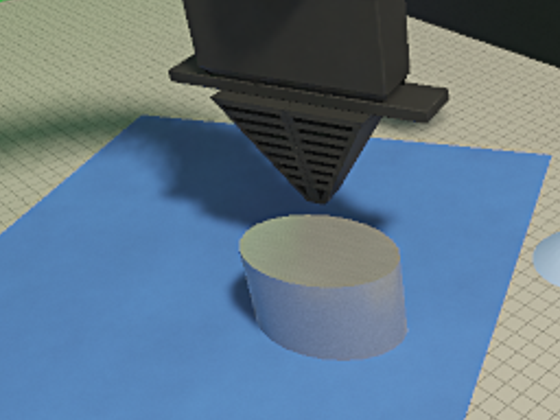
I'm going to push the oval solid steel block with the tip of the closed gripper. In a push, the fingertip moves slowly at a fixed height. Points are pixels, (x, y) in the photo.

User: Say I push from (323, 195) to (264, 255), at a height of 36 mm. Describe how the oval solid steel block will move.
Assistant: It slides, and turns counterclockwise by about 40° (seen from above).
